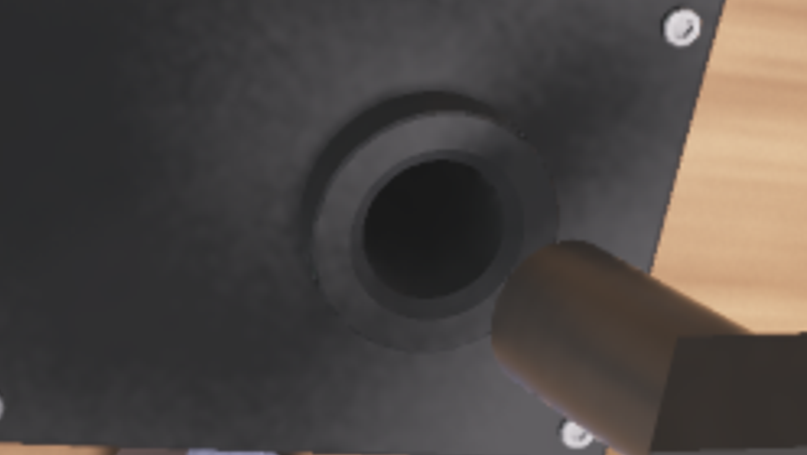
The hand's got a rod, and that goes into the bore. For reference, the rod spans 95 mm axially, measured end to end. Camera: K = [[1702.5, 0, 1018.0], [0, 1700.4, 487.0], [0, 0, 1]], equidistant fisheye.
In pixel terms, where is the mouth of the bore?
x=438, y=236
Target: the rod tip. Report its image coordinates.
x=558, y=315
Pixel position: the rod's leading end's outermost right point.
x=622, y=287
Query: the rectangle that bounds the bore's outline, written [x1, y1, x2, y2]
[365, 165, 508, 304]
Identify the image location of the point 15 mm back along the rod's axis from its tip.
x=648, y=370
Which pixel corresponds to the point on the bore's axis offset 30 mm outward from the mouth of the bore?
x=516, y=352
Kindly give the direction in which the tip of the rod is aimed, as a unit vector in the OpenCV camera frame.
[-0.72, -0.40, 0.56]
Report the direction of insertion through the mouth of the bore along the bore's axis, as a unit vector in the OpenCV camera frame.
[-0.52, -0.48, 0.70]
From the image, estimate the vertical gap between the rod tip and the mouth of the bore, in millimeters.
25.4 mm
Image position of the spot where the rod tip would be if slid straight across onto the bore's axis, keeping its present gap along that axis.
x=502, y=332
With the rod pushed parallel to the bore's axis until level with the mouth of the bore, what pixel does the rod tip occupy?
x=488, y=221
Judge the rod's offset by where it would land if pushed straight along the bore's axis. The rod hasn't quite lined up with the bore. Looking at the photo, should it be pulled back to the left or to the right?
It should be pulled back to the left.
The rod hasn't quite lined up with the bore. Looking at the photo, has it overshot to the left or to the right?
It has overshot to the right.
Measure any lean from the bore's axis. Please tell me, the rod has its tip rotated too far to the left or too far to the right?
Too far to the left.
